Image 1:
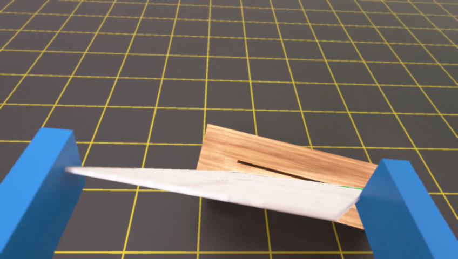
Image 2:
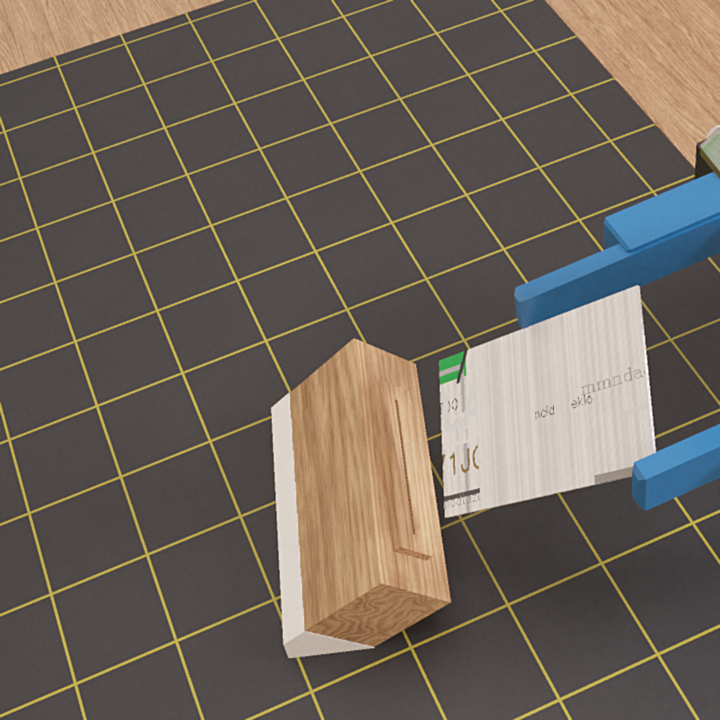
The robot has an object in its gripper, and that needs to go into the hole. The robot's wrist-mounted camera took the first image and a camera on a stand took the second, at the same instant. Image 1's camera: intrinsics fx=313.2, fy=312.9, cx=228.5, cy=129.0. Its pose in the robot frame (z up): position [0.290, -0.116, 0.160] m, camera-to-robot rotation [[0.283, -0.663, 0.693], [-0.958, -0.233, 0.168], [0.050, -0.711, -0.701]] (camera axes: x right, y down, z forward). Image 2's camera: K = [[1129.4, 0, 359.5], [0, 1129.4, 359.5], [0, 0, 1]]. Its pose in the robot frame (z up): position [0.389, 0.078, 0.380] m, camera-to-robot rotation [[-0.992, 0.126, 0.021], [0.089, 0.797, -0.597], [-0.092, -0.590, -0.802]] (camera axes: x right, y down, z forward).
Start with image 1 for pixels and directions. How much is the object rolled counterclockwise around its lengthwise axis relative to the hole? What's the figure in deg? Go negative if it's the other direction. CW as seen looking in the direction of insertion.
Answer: 8
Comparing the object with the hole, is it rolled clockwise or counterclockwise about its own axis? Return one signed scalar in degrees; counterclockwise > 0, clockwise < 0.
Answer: 8
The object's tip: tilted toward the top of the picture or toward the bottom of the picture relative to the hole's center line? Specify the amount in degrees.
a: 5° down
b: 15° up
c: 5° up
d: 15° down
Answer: a
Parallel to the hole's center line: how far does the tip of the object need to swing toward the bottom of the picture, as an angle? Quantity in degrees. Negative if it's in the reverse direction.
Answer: -5
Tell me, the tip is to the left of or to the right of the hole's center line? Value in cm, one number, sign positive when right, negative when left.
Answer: 0.0
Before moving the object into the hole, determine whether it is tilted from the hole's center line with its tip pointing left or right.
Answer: right
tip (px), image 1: [295, 180]
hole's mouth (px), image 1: [293, 176]
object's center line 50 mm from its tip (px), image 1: [248, 182]
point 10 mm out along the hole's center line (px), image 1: [294, 178]
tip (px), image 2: [442, 437]
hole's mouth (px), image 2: [405, 464]
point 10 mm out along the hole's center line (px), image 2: [424, 450]
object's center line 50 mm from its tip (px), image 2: [552, 404]
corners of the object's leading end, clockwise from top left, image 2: [438, 364], [440, 365], [446, 513], [444, 513]
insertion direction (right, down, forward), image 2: [-0.62, 0.51, 0.59]
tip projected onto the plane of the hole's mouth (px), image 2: [405, 464]
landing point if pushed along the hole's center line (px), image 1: [293, 176]
